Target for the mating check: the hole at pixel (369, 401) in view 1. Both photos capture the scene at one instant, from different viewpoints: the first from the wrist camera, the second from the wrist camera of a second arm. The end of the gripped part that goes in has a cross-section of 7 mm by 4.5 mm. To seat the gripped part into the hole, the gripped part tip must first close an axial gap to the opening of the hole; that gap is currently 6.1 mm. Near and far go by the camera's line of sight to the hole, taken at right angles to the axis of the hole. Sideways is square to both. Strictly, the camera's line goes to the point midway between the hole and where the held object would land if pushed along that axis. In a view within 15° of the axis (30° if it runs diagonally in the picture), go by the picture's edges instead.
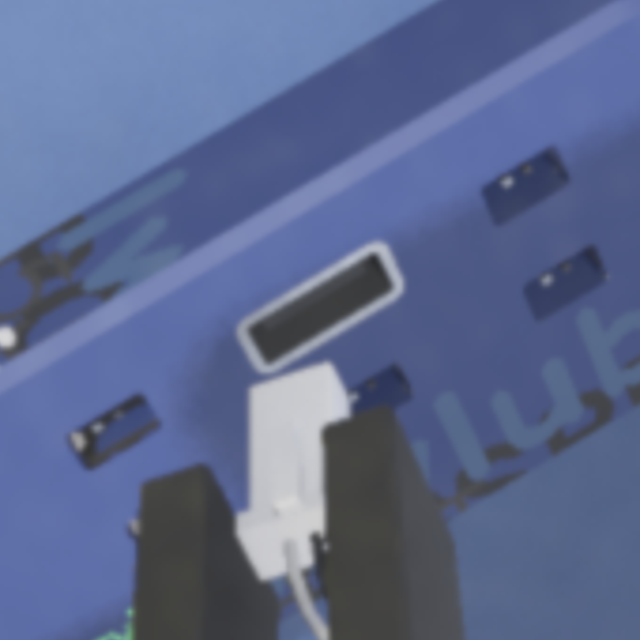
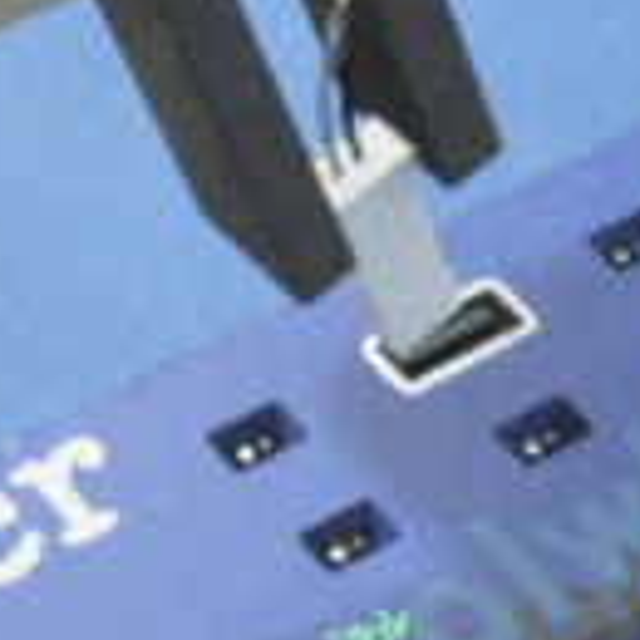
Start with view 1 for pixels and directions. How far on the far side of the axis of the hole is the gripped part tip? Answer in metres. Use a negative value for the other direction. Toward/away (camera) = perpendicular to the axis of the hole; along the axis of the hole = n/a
-0.0114
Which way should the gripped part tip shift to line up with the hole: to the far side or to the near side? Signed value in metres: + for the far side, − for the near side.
0.0114
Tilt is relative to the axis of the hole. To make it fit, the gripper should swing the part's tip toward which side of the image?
Left
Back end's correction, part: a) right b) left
a
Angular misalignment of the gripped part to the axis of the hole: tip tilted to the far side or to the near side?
far side
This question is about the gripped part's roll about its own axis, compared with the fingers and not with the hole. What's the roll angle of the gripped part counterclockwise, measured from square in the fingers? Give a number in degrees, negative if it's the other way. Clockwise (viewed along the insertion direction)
0.0
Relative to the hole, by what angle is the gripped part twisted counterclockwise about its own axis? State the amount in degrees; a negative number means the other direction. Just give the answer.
-1.4
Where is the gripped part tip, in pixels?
[299, 394]
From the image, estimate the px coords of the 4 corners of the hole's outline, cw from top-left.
[322, 405], [397, 361], [415, 397], [342, 441]
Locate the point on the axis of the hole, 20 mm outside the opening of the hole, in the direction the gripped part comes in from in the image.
[472, 550]
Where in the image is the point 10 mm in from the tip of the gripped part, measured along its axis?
[301, 471]
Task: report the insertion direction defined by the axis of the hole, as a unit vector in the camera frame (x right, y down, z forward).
[-0.38, -0.55, 0.74]
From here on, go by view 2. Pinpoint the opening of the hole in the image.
[543, 430]
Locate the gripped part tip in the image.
[415, 318]
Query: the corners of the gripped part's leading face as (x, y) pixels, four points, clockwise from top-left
[365, 330], [432, 276], [465, 306], [397, 360]
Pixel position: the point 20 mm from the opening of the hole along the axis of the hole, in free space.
[576, 253]
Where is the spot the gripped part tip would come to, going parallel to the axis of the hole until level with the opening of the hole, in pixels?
[408, 371]
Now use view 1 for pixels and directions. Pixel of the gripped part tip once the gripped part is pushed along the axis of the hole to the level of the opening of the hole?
[270, 350]
